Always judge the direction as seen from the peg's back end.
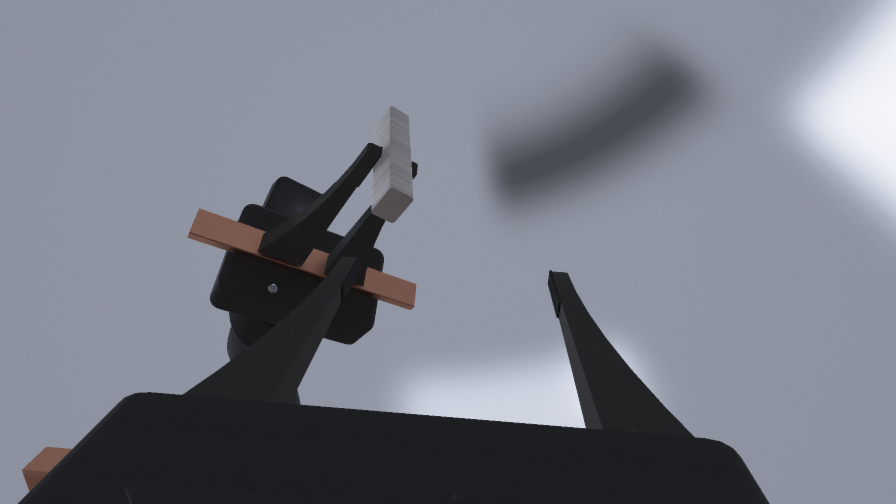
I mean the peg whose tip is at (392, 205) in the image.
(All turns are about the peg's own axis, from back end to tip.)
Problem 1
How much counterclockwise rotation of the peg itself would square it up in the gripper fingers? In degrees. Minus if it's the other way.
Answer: -6
